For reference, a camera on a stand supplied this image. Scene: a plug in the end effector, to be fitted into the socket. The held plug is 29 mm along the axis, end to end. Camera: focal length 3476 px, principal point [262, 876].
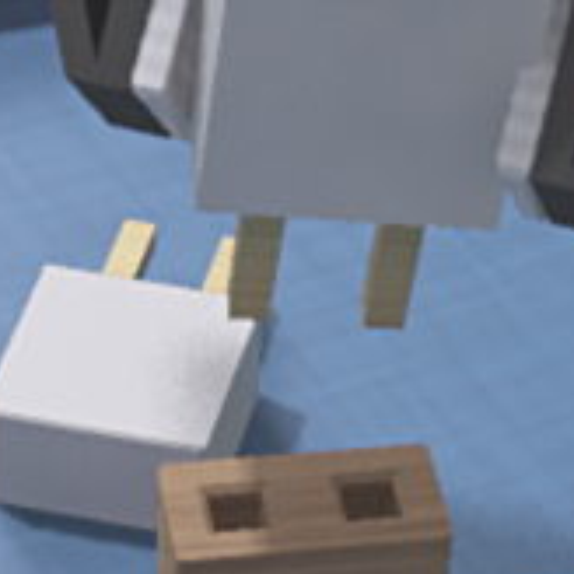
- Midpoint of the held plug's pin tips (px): [314, 310]
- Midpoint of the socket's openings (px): [304, 500]
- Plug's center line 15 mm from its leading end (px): [351, 115]
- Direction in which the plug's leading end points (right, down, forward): [-0.12, 0.59, 0.80]
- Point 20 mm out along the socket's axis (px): [317, 228]
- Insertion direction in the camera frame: [-0.03, 0.68, 0.74]
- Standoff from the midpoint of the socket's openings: 10 mm
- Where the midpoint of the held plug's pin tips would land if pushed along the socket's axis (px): [309, 434]

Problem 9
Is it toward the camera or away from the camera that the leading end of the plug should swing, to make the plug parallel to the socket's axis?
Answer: Toward

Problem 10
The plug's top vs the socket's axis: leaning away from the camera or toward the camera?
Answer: Toward

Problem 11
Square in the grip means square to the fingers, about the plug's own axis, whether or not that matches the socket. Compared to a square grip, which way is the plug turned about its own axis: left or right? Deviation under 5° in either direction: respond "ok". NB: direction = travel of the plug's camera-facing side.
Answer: Right

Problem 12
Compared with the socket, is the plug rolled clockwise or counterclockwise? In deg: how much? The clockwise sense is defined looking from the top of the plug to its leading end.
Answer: 6.2° clockwise

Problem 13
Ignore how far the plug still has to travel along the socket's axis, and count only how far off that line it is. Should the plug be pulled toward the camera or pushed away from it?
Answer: pulled

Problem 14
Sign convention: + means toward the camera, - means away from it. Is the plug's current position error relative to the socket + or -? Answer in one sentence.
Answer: The error is -.

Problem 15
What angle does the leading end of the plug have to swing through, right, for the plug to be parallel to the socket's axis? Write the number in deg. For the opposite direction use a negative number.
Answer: 5.8

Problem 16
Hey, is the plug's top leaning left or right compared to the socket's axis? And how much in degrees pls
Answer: 5.8° right
